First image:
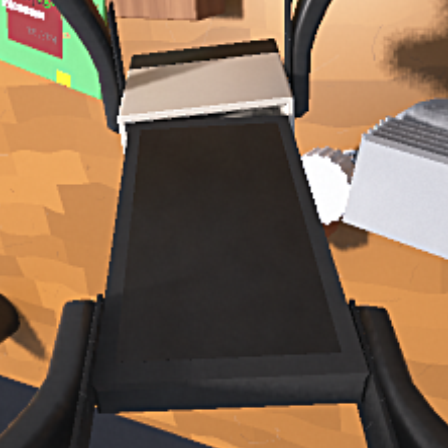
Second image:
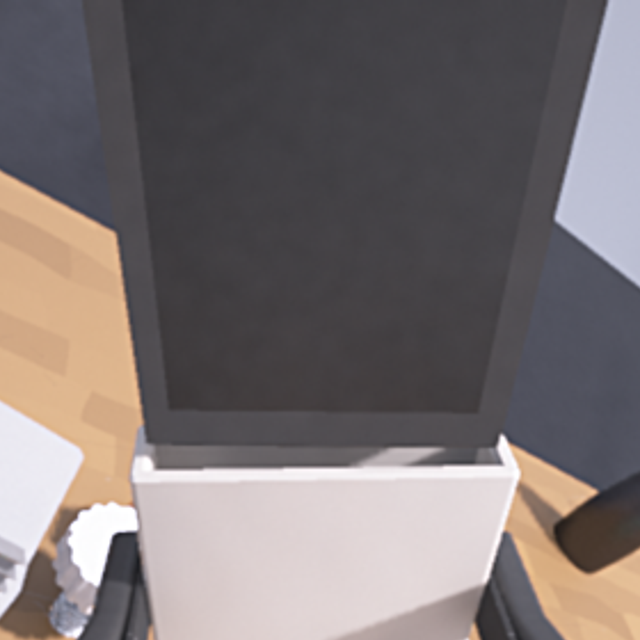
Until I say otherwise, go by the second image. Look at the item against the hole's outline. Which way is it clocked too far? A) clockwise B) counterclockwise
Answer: A
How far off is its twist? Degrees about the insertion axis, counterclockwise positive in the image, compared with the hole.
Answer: -4
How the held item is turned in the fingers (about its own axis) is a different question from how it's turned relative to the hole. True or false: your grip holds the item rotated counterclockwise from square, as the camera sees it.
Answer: True
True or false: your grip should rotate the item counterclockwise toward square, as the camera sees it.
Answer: False
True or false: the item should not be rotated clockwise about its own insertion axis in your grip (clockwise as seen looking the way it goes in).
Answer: False
